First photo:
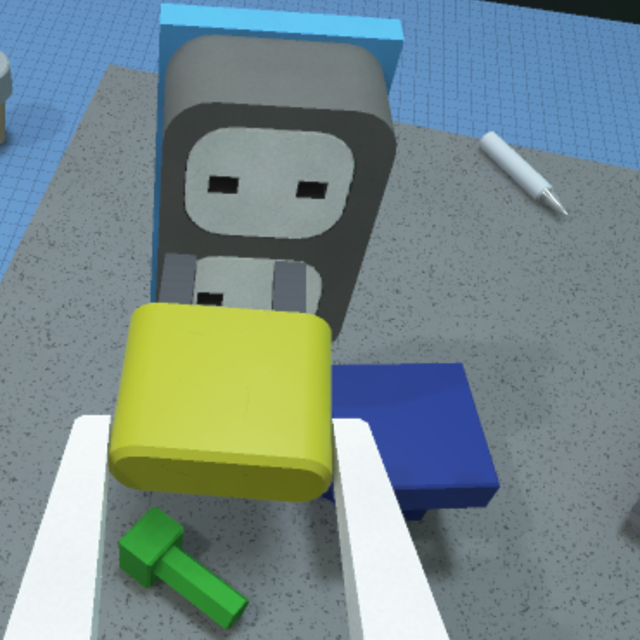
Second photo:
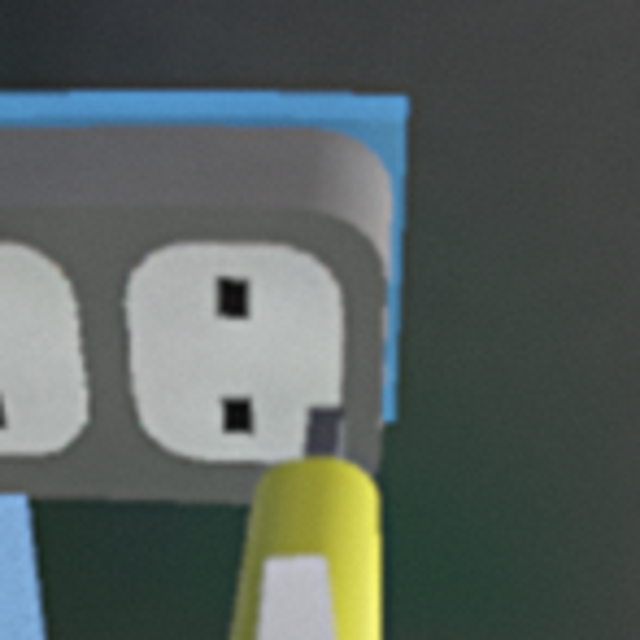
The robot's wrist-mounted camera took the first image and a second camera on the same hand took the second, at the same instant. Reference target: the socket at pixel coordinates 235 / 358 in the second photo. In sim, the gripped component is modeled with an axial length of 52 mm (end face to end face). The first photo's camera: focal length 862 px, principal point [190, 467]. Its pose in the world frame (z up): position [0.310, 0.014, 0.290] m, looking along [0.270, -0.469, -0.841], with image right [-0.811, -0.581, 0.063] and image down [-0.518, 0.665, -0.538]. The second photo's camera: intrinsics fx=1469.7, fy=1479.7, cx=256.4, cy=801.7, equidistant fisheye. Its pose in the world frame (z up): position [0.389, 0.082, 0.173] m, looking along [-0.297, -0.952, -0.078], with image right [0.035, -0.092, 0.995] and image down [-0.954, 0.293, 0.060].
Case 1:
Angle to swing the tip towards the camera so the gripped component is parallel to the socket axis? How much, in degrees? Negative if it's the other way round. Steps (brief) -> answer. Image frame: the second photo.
Tip at [329, 499]
10 mm back along its center line: [325, 549]
If it were straight, that would be at [324, 554]
The difference has a component of 4.6 px closer to the camera
At about 6.21 px/mm, that's 4.6 / 6.21 = 0.7 mm
Its tail end leans asin(0.7 / 10) = 4° that way, so its tip points farther from the camera
So: 4
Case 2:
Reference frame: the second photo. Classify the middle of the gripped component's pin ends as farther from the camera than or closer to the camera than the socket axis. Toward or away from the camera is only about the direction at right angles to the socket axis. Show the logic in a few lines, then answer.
The second photo: tip at [329, 499], socket at [235, 358]
The first photo: tip at [235, 263], socket at [267, 187]
Let g be the gap along the axis, d the offset away from the second photo's camera, and s the offset to the right in the second photo
s ≈ 15.5 mm
In the second photo it looks 14.9 mm out along the axis: 0.58 g + 0.81 d - 0.05 s = 14.9
In the first photo it looks -7.4 mm across the axis (right is positive): 0.95 d + 0.3 s = -7.4
Solving: g = 44.7 mm, d = -12.7 mm
So: closer
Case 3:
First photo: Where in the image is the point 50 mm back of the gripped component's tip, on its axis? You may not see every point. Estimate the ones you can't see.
[218, 470]
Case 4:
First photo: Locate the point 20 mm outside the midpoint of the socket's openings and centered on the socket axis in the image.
[270, 244]
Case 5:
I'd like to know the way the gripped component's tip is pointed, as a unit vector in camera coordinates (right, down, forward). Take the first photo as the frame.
[0.08, -0.84, 0.54]
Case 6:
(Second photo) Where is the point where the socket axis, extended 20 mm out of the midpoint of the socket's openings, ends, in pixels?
[220, 439]
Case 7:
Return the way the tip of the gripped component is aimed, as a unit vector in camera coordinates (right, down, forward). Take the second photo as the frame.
[0.10, -0.74, 0.67]
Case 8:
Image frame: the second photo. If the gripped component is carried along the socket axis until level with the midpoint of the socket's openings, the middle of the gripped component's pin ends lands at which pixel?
[347, 304]
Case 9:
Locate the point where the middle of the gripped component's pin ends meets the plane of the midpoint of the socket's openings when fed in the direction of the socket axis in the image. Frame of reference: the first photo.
[231, 125]
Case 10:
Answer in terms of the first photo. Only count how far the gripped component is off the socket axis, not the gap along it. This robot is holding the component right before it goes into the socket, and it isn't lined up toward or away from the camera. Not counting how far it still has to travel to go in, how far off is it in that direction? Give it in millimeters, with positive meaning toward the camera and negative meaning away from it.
+18.4 mm
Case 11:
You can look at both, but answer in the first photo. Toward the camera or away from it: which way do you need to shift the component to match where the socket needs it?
Away
